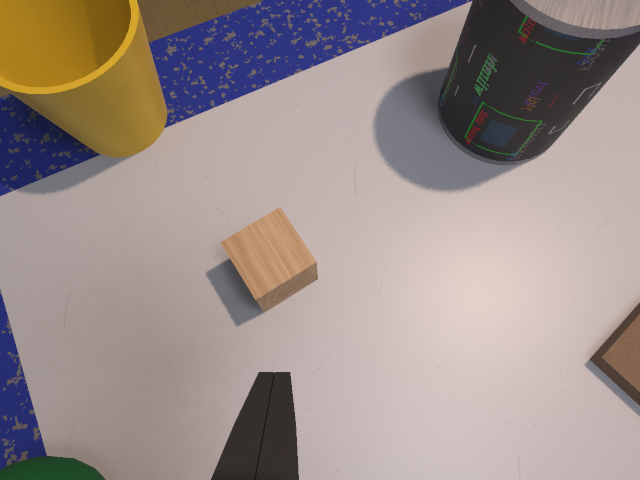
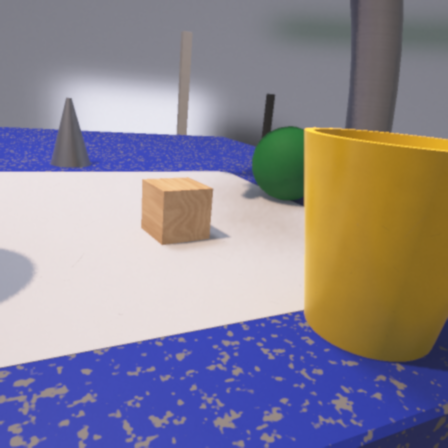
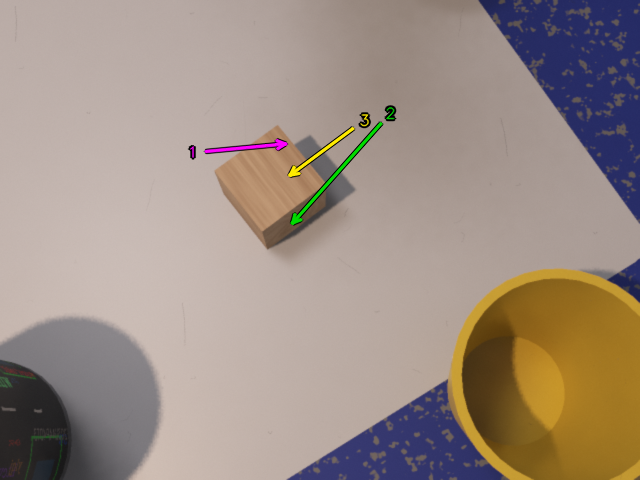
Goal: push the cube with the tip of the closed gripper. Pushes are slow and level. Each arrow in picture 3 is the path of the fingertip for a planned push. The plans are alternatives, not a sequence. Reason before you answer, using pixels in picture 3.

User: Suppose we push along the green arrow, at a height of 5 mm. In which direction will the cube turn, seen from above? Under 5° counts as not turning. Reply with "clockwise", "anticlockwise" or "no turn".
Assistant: Center of mass: (272, 189)
Path: (380, 123) to (292, 223)
Looking along the push, its line passes 15 mm left of the center of mass.
Pushing on the left turns it clockwise.
Answer: clockwise

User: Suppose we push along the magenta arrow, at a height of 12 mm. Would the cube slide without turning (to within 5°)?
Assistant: Center of mass: (272, 189)
Path: (206, 151) to (285, 143)
Looking along the push, its line passes 23 mm left of the center of mass.
Pushing on the left turns it clockwise.
Answer: No.
